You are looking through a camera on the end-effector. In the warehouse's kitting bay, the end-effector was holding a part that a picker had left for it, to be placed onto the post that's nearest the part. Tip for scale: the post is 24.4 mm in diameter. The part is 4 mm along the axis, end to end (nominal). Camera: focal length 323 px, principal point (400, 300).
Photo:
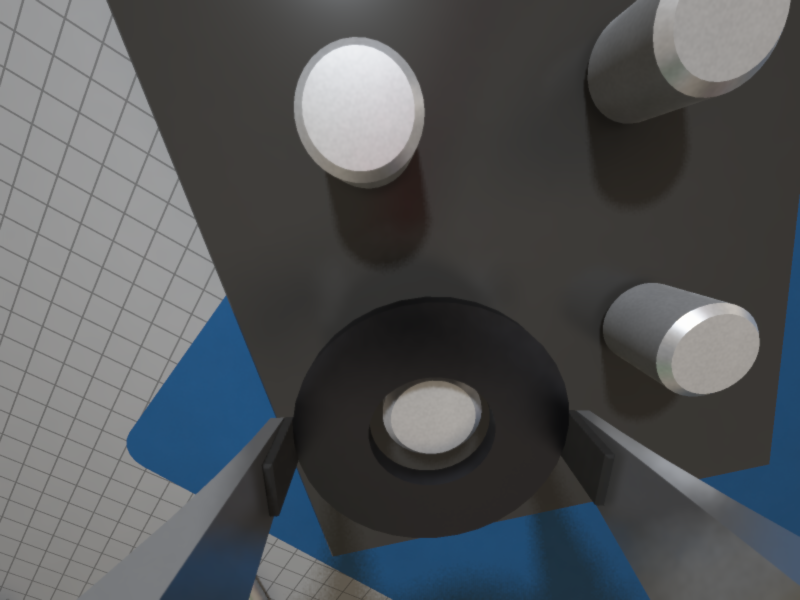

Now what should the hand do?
It's lined up and straight, so push it straight on.
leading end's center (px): (429, 421)
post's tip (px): (433, 418)
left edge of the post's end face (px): (391, 426)
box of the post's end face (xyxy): [391, 381, 475, 453]
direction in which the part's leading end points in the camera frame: [-0.03, -0.28, 0.96]
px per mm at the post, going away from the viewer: 3.6
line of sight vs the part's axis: 37.4°
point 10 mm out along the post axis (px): (439, 448)
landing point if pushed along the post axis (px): (429, 418)
